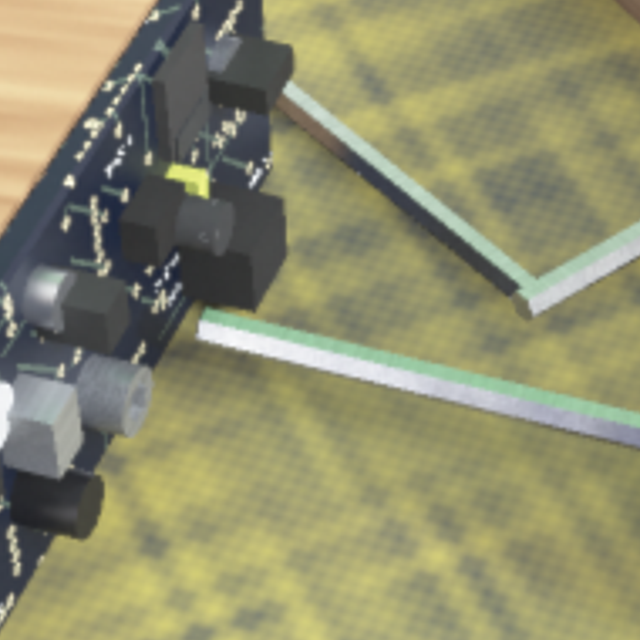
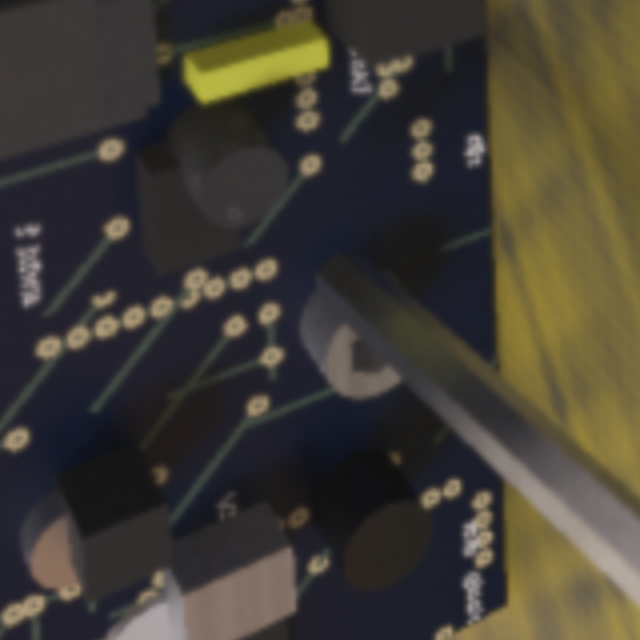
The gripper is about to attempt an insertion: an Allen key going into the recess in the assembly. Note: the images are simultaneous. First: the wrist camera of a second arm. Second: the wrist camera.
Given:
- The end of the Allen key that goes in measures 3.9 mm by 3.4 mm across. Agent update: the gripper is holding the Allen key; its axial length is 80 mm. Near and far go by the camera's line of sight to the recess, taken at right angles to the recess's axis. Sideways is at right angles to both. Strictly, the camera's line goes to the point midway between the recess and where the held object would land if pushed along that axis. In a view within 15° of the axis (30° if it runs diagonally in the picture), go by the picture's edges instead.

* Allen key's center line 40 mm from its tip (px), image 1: (566, 414)
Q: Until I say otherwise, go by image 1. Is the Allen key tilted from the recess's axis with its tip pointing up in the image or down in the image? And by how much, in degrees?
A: 0°
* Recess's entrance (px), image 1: (137, 402)
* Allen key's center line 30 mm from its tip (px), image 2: (546, 465)
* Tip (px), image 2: (339, 275)
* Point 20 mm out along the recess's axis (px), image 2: (484, 496)
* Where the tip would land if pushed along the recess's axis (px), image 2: (322, 252)
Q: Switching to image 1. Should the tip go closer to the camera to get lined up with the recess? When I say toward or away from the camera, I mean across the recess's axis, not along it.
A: Yes
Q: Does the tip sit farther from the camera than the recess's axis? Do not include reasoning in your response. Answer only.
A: Yes
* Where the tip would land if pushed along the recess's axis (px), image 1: (170, 318)
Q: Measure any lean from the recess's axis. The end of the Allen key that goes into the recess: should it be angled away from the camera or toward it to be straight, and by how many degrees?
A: Away from the camera, 6°
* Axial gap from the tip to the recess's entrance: 4 mm
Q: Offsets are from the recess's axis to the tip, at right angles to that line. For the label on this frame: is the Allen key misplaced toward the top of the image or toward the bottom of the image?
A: Top
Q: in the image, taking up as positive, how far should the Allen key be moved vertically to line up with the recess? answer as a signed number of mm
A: -9 mm
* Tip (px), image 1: (200, 325)
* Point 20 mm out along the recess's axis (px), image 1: (315, 446)
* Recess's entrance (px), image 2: (377, 347)
